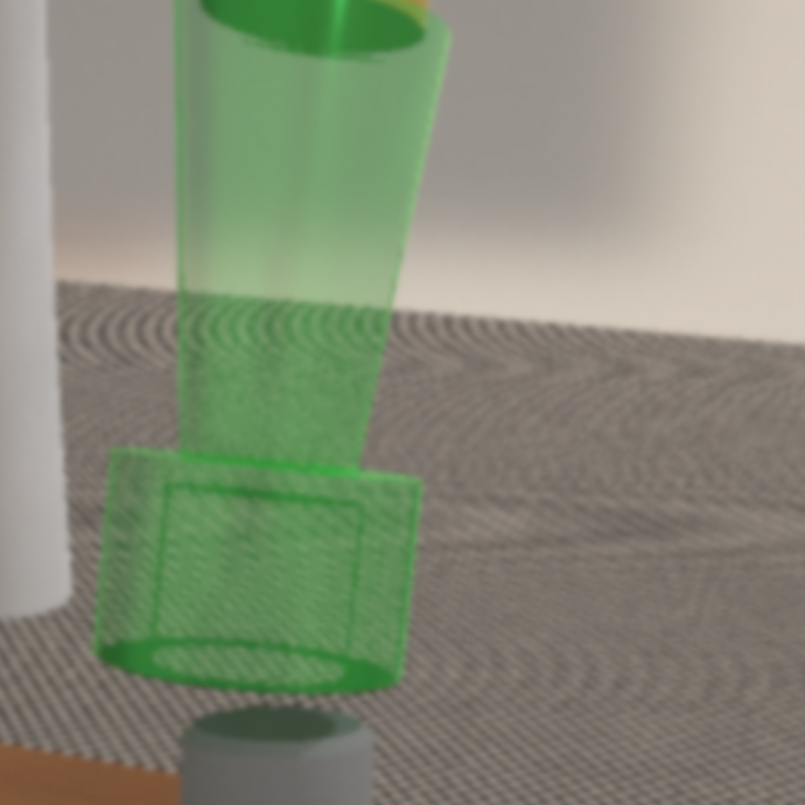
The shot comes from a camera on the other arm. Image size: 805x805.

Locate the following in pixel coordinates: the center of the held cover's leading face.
(248, 664)
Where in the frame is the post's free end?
(278, 722)
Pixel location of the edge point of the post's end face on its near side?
(279, 742)
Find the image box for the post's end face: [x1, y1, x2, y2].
[194, 705, 362, 742]
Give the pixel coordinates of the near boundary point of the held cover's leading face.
(246, 693)
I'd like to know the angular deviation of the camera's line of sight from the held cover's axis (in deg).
80.2
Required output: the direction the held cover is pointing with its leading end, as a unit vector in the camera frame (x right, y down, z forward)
[-0.11, 0.99, 0.06]
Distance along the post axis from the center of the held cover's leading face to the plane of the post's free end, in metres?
0.006 m
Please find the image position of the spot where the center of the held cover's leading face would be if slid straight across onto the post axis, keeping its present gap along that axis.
(280, 664)
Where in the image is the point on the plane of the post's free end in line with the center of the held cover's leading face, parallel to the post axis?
(247, 722)
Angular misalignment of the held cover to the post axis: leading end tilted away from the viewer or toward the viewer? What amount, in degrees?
0.4 degrees toward
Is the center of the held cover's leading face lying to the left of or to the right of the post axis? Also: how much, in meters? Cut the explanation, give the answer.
0.003 m left
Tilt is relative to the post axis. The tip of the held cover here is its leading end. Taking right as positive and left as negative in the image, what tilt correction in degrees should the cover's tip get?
4.5°
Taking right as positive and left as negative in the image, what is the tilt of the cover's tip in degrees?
-4.5°
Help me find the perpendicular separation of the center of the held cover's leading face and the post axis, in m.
0.003
